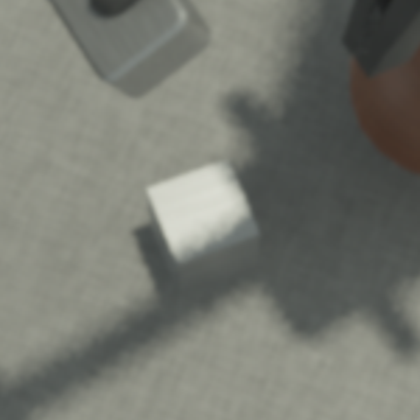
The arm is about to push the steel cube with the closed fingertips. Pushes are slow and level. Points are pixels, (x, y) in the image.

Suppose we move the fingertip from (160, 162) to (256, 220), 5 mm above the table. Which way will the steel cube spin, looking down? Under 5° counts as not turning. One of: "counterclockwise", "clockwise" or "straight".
clockwise
